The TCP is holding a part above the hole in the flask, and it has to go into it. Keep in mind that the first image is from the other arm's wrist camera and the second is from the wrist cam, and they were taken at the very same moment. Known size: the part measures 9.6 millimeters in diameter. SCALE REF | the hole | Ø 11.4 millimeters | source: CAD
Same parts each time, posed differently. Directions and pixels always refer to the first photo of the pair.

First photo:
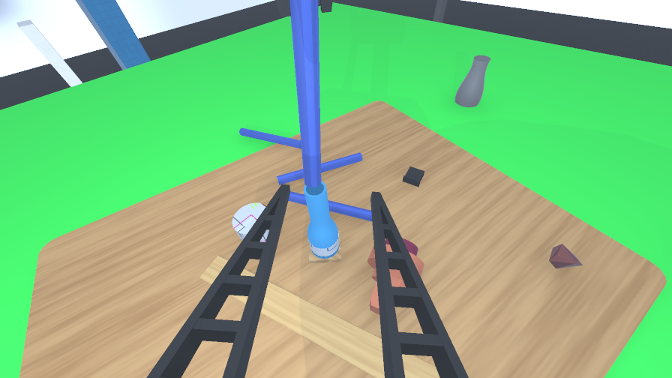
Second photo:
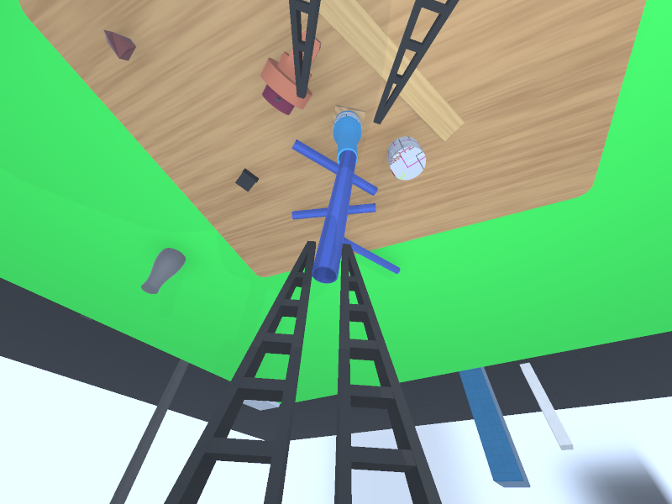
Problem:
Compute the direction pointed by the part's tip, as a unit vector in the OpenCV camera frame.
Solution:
[-0.03, 0.70, 0.71]

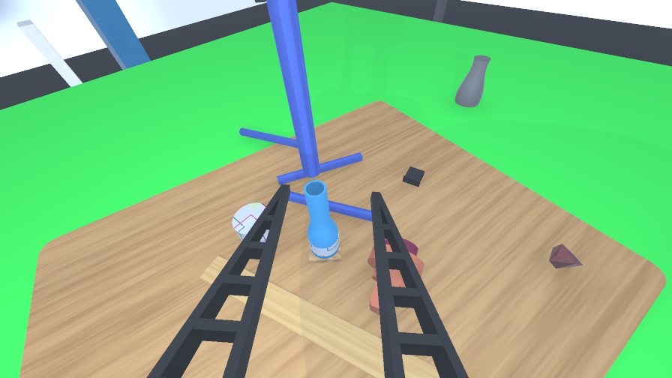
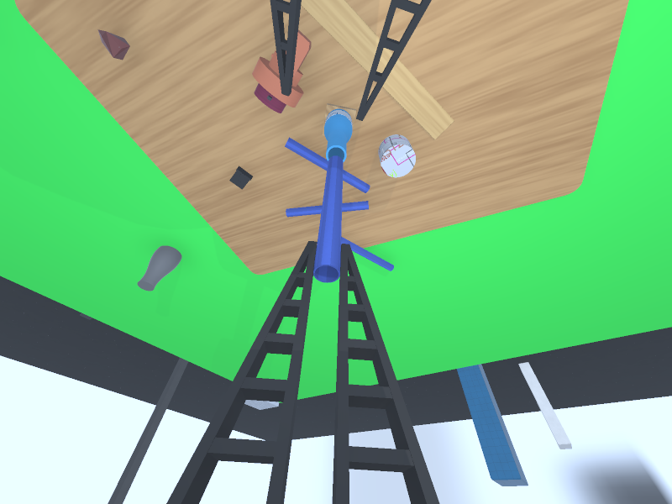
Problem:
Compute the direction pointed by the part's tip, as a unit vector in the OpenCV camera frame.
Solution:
[0.05, 0.65, 0.75]

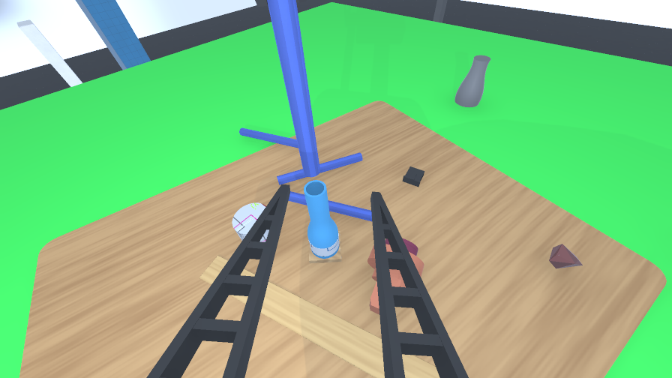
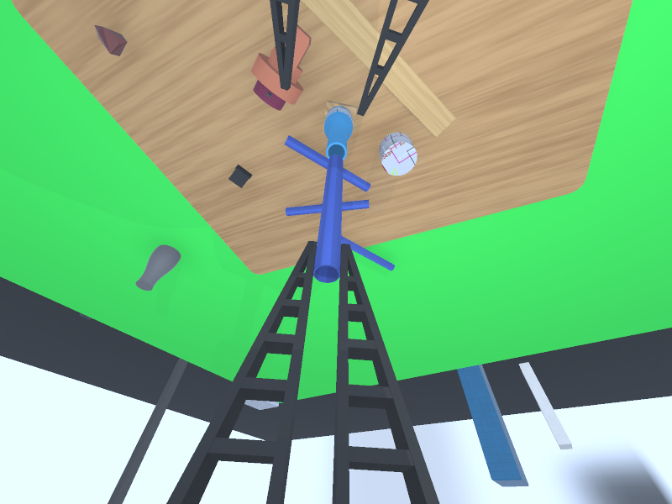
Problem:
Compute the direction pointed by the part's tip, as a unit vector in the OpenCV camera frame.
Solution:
[0.05, 0.66, 0.75]

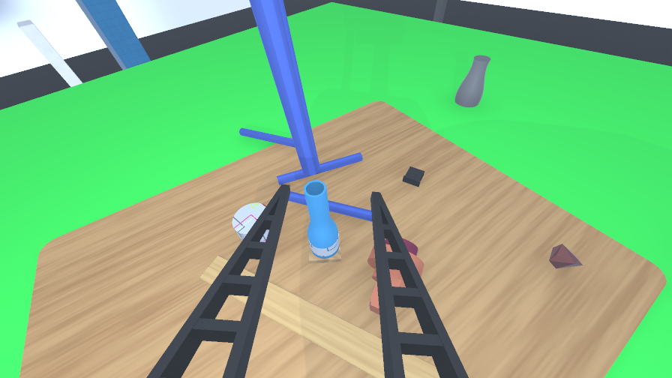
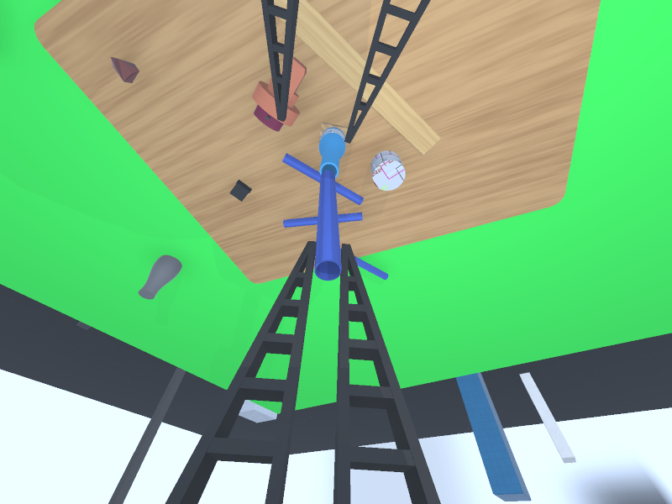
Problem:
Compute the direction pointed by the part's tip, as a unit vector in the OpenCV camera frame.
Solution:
[0.09, 0.58, 0.81]
